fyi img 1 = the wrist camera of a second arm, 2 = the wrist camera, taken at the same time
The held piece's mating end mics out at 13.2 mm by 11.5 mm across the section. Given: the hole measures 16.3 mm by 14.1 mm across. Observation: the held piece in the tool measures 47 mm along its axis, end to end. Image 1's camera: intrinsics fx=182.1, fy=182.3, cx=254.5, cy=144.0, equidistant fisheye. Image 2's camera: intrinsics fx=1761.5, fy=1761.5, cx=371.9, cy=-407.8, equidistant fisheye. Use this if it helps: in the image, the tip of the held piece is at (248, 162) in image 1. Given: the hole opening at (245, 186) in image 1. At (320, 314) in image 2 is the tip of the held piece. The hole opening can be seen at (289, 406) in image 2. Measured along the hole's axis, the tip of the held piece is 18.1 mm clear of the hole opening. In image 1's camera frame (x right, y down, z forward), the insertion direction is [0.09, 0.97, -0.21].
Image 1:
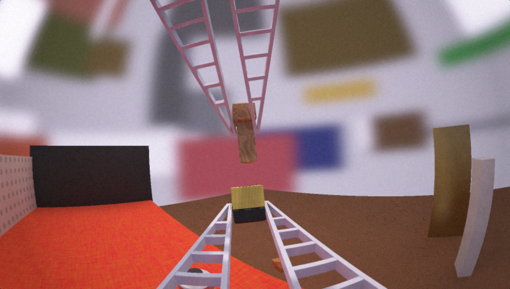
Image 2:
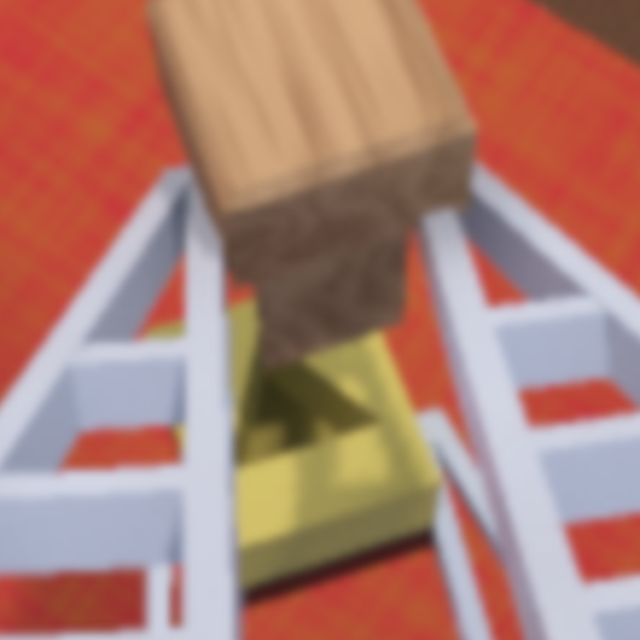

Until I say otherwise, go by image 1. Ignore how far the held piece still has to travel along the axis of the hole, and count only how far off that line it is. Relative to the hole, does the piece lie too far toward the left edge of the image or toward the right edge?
It lies too far toward the right edge.
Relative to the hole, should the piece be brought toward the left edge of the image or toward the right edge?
It should be brought toward the left edge.
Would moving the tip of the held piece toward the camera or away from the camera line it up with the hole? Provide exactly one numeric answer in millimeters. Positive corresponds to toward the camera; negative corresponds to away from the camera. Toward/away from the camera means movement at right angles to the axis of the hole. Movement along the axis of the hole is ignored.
1
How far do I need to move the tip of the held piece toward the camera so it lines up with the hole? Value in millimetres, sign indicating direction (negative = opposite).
1
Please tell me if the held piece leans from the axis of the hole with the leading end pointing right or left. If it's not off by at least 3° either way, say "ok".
ok
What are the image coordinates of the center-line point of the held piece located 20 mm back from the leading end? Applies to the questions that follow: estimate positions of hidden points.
(245, 137)
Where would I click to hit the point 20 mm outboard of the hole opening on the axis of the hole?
(243, 160)
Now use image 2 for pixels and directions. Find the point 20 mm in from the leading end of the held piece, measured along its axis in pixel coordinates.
(315, 222)
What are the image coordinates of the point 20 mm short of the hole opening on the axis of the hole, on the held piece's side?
(283, 329)
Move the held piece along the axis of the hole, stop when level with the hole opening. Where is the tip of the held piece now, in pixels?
(322, 385)
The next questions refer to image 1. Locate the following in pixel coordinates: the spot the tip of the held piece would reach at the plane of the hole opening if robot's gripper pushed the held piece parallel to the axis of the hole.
(250, 186)
